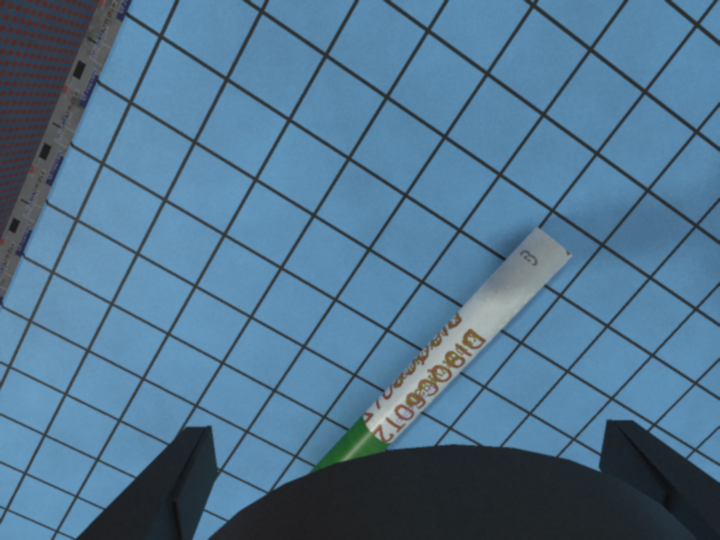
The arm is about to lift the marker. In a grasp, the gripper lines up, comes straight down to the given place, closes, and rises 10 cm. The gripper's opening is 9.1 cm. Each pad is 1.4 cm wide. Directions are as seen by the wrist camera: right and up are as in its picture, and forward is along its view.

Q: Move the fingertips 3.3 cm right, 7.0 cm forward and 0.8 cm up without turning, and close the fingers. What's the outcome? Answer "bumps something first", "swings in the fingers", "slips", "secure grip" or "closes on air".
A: slips
